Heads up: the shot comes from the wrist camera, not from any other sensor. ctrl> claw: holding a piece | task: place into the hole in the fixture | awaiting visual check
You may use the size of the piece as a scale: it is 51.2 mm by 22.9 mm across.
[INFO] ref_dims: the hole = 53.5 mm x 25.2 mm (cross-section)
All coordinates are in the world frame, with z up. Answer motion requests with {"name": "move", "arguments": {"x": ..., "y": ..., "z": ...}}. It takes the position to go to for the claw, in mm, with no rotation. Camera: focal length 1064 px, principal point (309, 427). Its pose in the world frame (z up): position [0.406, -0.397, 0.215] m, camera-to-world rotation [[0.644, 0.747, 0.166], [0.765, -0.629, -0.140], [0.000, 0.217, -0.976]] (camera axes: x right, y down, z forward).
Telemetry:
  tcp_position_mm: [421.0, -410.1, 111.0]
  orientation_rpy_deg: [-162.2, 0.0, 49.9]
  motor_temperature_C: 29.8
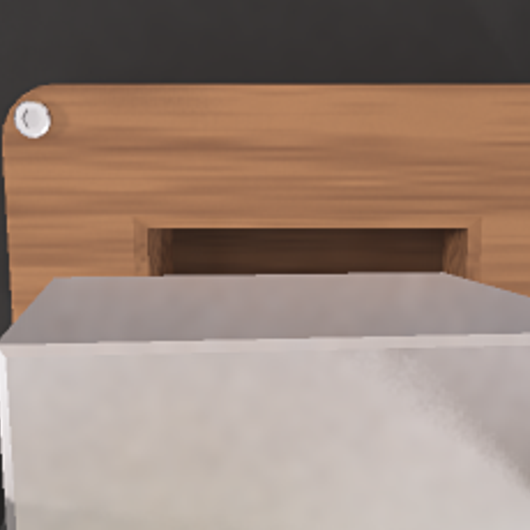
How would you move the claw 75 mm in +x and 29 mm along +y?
{"name": "move", "arguments": {"x": 496.0, "y": -381.1, "z": 111.0}}

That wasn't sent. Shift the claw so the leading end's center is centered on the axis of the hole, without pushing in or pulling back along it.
{"name": "move", "arguments": {"x": 422.9, "y": -402.4, "z": 111.0}}
